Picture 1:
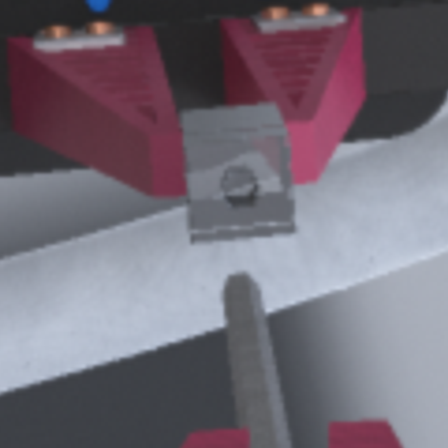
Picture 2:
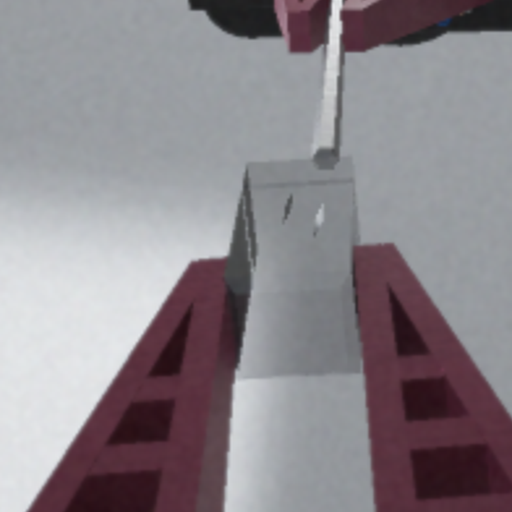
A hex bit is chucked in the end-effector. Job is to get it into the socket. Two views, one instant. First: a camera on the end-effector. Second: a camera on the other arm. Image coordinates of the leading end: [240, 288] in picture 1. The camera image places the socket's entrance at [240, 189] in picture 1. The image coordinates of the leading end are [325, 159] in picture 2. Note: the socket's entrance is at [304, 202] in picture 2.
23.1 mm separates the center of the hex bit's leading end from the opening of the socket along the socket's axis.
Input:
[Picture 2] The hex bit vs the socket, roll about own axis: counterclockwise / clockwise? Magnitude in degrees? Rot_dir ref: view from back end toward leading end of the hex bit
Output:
Counterclockwise, 7°
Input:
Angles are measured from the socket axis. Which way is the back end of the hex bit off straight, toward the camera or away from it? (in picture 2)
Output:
Away from the camera, by 3°.
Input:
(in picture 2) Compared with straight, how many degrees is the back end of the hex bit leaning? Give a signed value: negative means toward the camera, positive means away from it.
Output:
+3°
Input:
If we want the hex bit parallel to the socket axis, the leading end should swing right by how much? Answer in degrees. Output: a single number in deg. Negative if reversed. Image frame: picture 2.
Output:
1
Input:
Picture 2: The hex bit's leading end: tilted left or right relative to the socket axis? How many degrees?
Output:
Left, 1°
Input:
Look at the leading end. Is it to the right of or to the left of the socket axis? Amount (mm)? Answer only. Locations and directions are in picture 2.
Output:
Right, 2.5 mm
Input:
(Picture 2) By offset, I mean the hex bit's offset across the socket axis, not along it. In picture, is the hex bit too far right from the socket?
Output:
Yes
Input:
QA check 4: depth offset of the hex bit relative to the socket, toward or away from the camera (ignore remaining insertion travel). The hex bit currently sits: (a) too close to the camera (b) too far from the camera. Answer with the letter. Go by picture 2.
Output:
b
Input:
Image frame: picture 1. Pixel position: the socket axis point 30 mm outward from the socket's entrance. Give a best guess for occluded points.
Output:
[253, 248]
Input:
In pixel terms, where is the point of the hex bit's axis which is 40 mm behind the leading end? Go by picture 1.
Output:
[264, 439]
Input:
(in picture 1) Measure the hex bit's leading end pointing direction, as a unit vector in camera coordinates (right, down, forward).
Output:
[-0.11, -0.09, 0.99]
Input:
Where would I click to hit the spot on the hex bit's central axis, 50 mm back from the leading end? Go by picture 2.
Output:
[333, 51]
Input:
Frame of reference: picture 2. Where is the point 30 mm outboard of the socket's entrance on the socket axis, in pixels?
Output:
[313, 104]
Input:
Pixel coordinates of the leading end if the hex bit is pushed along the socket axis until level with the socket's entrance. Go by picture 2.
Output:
[320, 243]
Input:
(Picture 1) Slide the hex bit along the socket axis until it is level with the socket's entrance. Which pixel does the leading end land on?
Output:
[231, 238]
